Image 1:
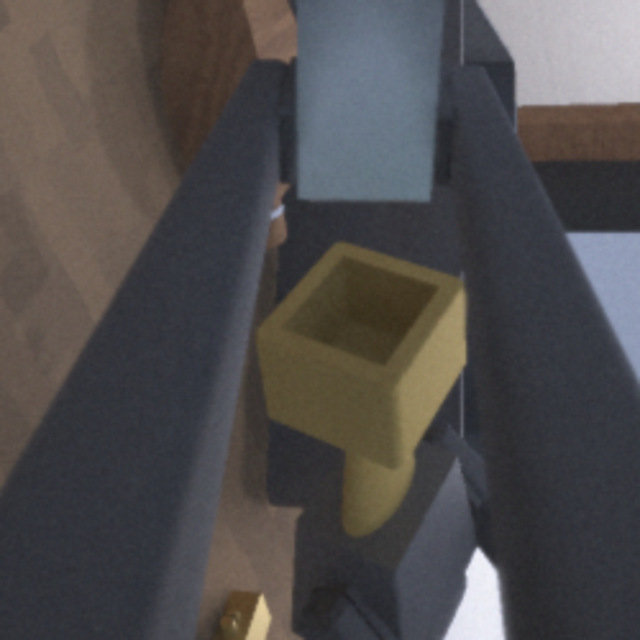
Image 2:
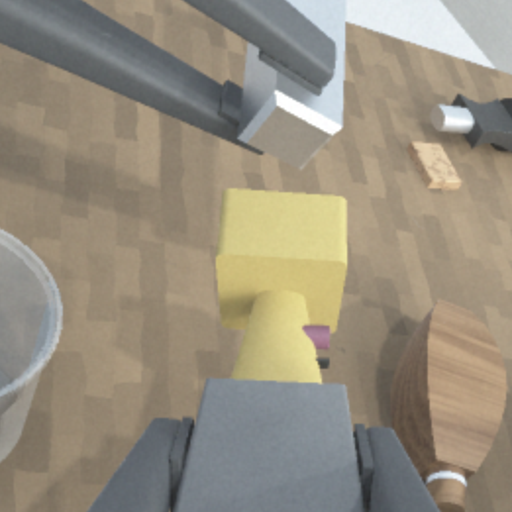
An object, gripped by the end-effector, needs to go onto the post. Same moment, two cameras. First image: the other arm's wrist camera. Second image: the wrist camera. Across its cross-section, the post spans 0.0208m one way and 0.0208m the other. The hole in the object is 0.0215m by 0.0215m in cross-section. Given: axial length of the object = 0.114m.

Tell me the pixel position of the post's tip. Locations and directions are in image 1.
[365, 170]
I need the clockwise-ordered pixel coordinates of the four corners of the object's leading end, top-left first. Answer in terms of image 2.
[221, 186], [347, 195], [335, 273], [227, 267]
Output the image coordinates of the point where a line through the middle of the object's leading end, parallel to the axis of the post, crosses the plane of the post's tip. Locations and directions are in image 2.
[289, 138]
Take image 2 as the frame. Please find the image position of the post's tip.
[288, 138]
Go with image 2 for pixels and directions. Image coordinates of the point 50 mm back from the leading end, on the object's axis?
[275, 409]
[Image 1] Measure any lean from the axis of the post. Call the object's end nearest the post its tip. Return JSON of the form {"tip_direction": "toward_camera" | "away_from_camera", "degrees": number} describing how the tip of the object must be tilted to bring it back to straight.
{"tip_direction": "toward_camera", "degrees": 2}
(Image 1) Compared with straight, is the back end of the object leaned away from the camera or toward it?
Toward the camera
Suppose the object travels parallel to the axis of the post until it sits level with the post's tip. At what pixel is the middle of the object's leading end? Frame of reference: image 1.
[366, 169]
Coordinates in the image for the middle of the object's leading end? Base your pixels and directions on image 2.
[283, 233]
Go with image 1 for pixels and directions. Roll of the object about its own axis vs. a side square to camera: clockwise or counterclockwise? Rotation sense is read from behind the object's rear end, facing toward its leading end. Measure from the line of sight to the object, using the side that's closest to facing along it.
Counterclockwise
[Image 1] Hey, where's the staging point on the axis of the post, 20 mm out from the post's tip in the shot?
[362, 261]
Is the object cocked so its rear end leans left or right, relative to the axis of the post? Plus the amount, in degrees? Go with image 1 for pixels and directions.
Right, 5°
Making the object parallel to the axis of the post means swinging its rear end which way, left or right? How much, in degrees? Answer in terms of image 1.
Left, 5°
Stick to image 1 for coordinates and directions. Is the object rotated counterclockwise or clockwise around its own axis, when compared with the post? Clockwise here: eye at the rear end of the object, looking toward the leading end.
Counterclockwise
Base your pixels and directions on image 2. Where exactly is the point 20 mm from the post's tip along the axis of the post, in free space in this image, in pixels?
[284, 198]
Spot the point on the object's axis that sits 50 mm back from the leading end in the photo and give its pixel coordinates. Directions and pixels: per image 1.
[379, 489]
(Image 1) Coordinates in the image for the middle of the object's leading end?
[362, 306]
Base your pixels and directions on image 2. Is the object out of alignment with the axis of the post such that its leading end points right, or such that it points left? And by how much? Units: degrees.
Left, 1°
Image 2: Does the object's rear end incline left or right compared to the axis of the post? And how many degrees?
Right, 1°
